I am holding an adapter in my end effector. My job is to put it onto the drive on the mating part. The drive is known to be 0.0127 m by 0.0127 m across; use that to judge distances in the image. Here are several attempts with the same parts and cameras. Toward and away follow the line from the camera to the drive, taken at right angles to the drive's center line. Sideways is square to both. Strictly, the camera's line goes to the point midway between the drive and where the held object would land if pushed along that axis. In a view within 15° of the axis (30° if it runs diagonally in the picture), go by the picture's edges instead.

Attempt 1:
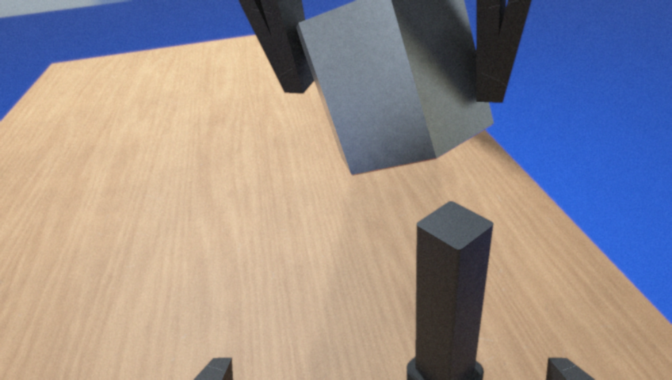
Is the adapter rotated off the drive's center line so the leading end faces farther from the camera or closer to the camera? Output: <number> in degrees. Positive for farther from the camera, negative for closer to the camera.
-14
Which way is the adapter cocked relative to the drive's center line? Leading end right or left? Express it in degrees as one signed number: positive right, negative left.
17
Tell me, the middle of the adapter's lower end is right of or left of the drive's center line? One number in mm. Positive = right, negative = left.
-9.0
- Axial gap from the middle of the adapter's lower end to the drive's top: 26.6 mm

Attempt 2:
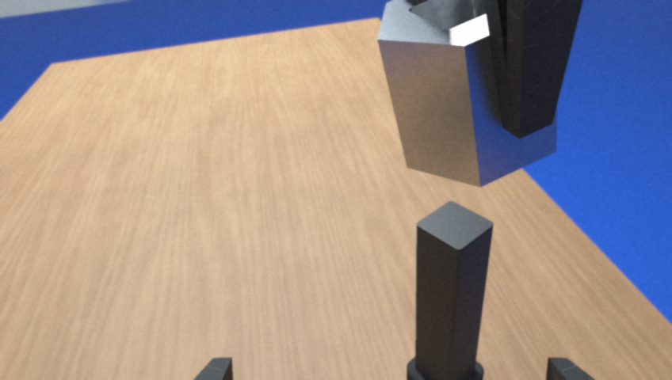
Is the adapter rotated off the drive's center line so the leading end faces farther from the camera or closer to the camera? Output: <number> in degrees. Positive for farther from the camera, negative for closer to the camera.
7
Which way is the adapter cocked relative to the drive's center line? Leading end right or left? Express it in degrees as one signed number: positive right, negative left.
9
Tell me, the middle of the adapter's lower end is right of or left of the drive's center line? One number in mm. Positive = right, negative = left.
3.1
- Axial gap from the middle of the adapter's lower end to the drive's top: 25.0 mm

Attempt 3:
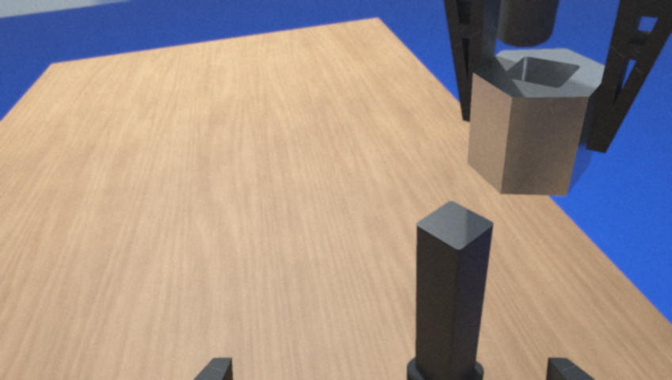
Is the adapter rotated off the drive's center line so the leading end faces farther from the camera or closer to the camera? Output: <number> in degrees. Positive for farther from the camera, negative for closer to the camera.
2
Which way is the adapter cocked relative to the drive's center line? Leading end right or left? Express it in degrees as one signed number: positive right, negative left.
1
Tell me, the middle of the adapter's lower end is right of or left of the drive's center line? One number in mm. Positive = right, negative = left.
14.8
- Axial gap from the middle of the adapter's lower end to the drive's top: 1.5 mm

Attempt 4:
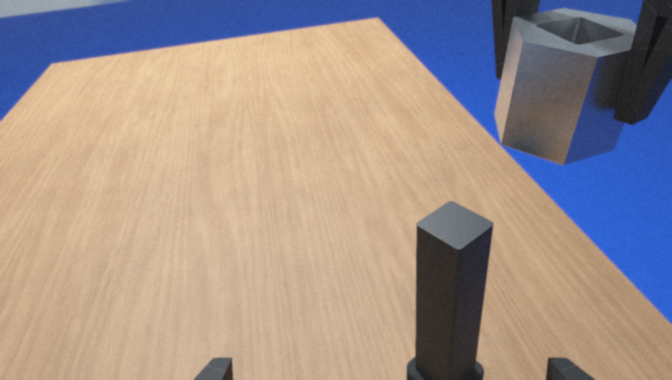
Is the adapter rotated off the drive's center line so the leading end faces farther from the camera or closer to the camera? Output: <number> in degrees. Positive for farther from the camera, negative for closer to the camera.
2
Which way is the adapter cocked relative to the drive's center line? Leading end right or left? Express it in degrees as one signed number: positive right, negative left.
-4
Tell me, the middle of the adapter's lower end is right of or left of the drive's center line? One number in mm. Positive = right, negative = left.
18.6
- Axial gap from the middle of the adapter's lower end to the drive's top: 9.8 mm

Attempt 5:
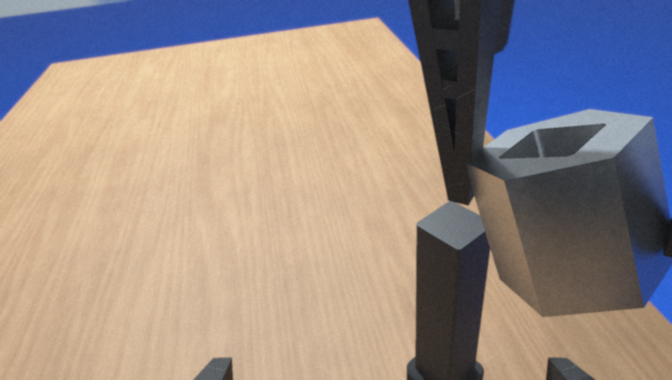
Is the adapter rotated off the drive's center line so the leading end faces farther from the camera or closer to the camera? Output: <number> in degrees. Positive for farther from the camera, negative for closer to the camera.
-10
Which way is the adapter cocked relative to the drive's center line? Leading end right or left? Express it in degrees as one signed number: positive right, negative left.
21
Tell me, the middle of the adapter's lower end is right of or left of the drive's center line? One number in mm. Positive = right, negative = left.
25.4
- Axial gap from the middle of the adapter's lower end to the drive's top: 5.0 mm

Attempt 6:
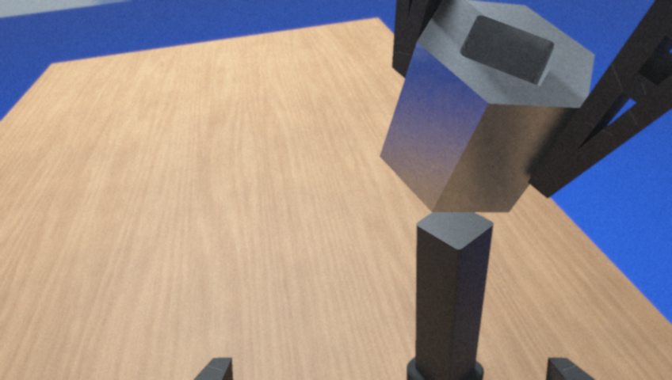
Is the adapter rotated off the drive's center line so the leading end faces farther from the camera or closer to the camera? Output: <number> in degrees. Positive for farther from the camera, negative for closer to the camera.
14
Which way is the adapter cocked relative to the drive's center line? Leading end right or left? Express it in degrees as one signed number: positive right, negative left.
-17
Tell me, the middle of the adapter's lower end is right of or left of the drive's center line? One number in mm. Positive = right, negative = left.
-1.2
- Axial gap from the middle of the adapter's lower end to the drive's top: 20.6 mm

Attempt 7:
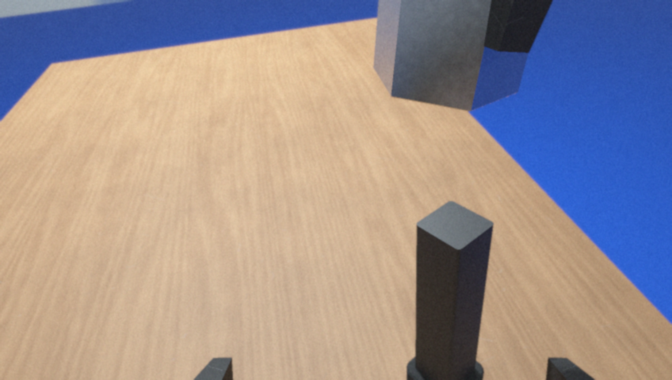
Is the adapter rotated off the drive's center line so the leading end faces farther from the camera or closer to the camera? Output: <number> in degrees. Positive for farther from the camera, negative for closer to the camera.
-2
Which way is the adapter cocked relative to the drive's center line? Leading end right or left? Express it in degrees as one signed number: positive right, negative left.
-7
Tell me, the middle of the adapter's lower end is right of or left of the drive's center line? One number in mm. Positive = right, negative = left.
-4.1
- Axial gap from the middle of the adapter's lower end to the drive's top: 31.4 mm

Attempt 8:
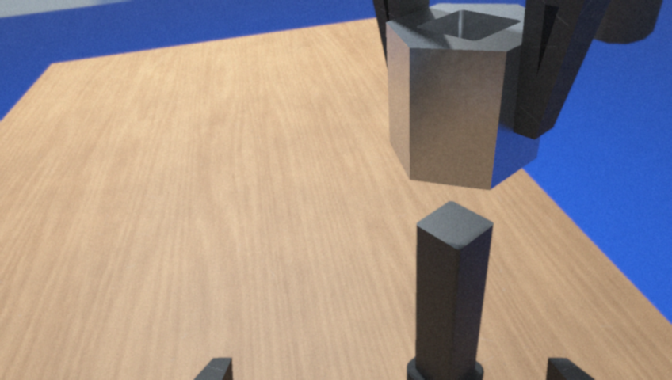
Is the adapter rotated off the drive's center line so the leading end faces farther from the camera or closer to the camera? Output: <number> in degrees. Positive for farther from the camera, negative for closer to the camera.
0
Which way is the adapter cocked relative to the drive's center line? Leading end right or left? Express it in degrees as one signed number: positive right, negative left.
0
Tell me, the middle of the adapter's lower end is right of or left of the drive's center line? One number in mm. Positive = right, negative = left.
0.0
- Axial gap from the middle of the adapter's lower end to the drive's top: 19.2 mm
